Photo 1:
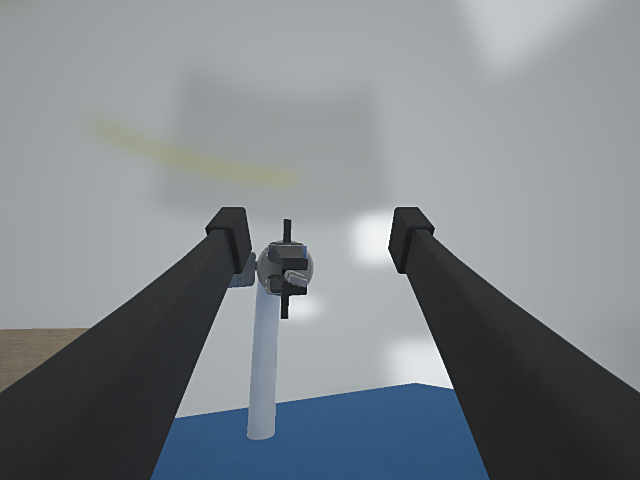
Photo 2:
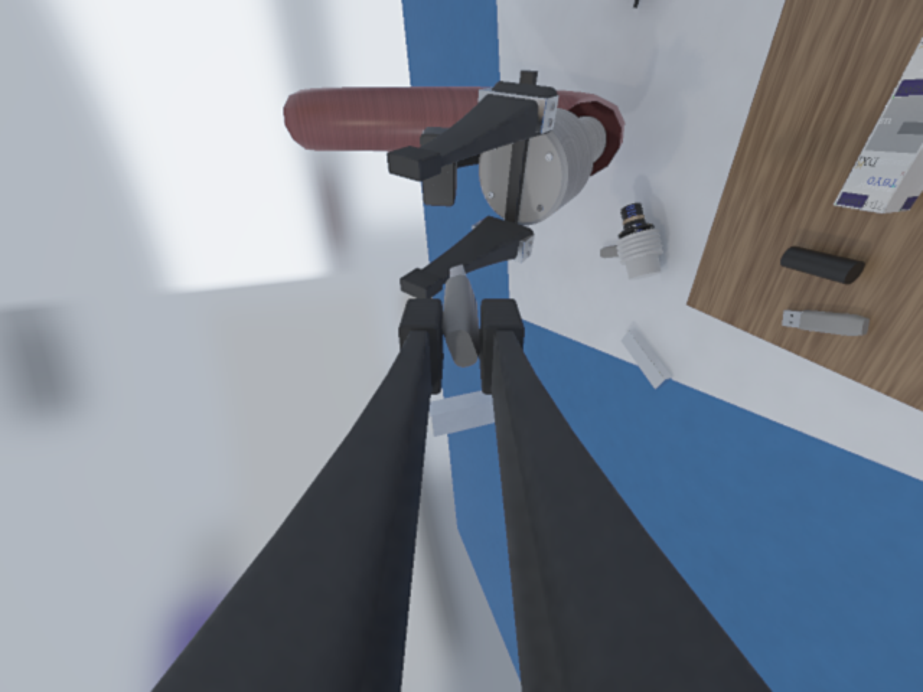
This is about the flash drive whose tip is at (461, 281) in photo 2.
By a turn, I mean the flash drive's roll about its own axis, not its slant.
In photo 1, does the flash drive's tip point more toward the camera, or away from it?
Toward
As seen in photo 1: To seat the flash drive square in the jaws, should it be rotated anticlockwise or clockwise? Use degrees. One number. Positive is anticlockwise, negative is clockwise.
+18.5
